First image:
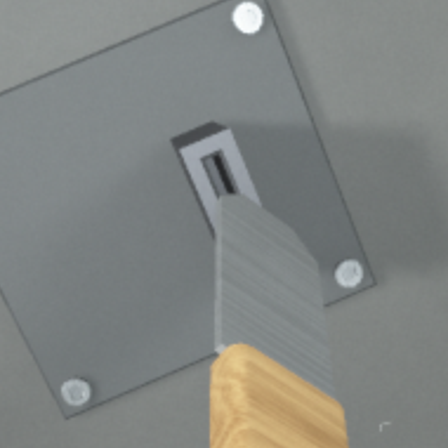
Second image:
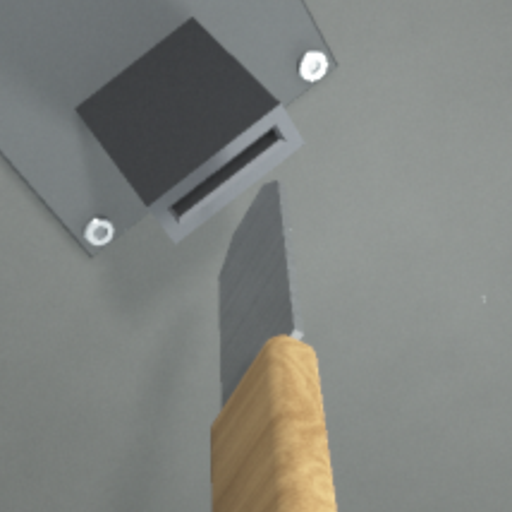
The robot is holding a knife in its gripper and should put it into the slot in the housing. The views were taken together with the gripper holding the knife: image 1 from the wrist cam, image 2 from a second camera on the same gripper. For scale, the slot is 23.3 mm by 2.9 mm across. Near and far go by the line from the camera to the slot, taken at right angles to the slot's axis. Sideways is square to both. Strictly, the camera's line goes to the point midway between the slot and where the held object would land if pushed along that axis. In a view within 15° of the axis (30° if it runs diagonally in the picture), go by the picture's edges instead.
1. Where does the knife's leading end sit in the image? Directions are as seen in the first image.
[266, 213]

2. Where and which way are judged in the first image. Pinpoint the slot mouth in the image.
[237, 216]

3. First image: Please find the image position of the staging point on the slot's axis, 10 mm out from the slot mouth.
[242, 222]

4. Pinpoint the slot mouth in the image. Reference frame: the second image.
[227, 175]

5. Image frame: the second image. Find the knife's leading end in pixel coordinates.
[249, 210]

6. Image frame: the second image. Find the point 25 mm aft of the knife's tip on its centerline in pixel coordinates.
[254, 281]

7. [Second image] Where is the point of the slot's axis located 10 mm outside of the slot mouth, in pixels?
[249, 200]

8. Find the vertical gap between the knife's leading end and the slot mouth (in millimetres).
5.9

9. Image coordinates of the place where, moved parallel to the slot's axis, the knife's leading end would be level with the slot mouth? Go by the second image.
[237, 196]

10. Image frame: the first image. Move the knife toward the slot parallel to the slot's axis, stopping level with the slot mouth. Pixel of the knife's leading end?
[263, 209]

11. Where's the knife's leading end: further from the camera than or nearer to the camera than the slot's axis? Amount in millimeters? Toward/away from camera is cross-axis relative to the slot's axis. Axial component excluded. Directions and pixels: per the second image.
4.9 mm further

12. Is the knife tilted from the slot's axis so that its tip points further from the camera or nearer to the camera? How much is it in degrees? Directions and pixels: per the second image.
14° further

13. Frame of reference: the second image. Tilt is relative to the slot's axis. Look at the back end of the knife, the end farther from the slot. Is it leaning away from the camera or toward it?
Toward it

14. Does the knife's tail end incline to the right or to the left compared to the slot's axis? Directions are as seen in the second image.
Left

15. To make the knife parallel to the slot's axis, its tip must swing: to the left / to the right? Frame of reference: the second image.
Left

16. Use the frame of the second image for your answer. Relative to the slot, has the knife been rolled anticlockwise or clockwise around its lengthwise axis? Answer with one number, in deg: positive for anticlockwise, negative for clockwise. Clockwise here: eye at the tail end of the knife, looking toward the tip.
31

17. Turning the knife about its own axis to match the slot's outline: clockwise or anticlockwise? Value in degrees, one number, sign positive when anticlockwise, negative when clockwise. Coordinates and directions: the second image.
-31
